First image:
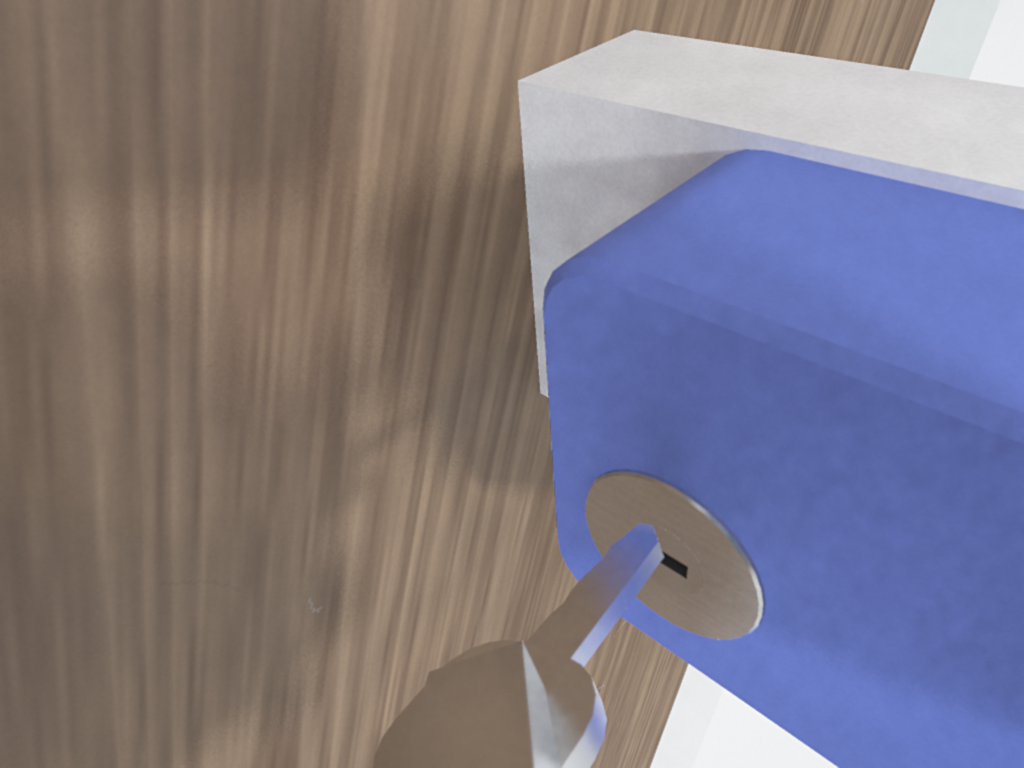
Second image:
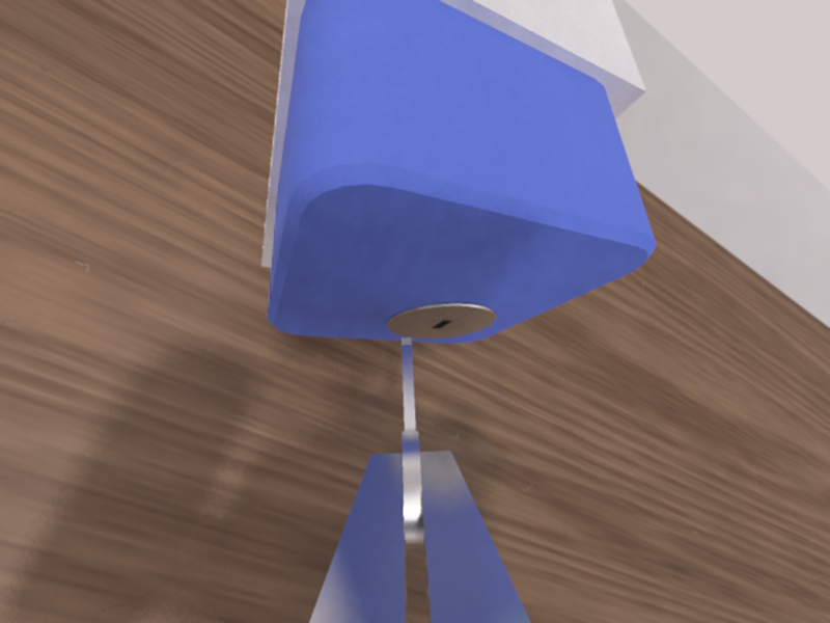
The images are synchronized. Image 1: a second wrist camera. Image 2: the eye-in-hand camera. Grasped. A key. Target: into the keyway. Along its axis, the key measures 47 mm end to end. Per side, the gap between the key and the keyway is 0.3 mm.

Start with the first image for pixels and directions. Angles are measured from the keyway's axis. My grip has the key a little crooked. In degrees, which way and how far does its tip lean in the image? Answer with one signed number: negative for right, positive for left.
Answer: 4°
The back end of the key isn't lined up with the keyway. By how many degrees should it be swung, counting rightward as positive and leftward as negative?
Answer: -4°
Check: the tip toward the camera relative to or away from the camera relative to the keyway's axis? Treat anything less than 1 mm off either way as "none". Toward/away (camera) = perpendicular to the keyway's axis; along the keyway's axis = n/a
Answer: toward
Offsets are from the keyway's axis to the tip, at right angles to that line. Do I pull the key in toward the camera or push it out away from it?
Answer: Push it out away from the camera, 10.3 mm.
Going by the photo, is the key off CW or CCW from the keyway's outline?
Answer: It's off 24° CCW.
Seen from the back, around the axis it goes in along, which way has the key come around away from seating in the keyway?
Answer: Counterclockwise
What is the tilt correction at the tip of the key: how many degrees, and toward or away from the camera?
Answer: 6° toward the camera
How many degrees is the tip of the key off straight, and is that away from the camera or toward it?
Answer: 6°, away from the camera
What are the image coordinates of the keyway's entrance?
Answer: (664, 558)
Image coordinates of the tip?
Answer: (648, 531)
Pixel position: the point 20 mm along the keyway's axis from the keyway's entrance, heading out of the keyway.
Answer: (581, 652)
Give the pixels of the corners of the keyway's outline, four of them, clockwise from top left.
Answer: (643, 539), (688, 566), (686, 579), (642, 551)
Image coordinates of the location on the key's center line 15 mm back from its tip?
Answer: (590, 607)
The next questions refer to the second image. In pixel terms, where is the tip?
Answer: (406, 339)
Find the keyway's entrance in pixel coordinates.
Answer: (441, 324)
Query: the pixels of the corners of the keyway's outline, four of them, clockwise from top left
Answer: (430, 328), (443, 319), (453, 320), (439, 328)
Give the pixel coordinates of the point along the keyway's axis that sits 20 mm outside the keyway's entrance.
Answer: (448, 395)
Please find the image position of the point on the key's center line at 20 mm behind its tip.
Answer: (409, 415)
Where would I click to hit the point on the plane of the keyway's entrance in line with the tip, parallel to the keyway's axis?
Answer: (405, 321)
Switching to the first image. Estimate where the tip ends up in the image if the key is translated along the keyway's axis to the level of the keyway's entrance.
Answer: (668, 509)
